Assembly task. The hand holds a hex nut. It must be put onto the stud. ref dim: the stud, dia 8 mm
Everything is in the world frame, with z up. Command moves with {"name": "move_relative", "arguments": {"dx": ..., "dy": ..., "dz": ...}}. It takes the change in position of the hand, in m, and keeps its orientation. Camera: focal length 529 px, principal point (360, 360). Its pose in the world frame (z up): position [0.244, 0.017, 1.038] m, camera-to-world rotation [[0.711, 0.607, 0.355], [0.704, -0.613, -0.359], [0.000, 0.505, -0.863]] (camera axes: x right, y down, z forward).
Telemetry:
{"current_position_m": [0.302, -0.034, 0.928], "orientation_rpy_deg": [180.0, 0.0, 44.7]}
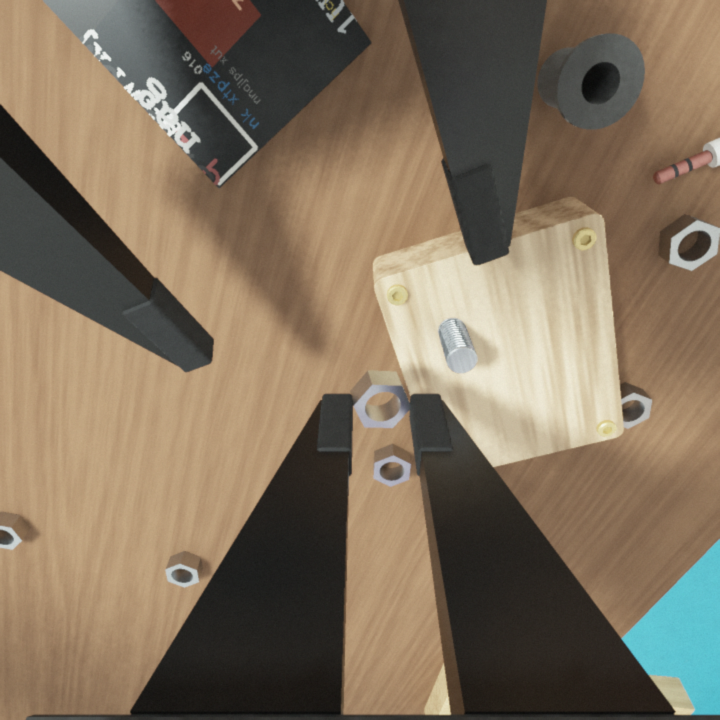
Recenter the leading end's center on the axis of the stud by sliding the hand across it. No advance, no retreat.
{"name": "move_relative", "arguments": {"dx": 0.009, "dy": 0.021, "dz": 0.000}}

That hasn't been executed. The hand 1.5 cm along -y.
{"name": "move_relative", "arguments": {"dx": 0.000, "dy": -0.015, "dz": 0.000}}
